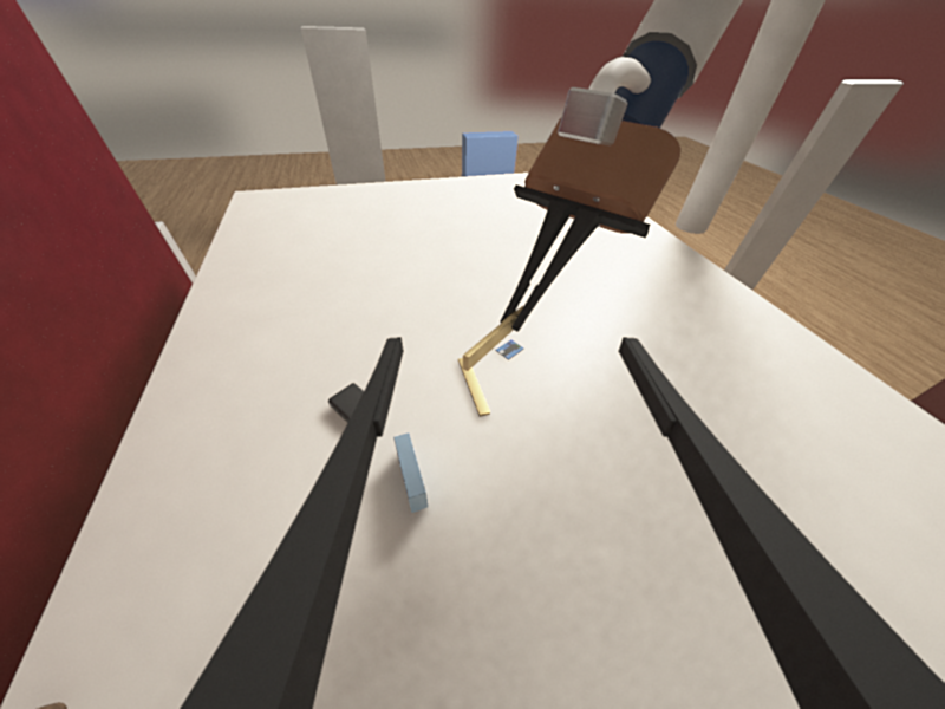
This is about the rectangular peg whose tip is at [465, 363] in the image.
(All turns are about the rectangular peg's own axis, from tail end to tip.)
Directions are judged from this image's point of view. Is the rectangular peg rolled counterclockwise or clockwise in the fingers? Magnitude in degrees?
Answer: counterclockwise, 6 degrees

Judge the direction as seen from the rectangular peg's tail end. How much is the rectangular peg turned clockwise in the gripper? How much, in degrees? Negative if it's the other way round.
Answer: 6
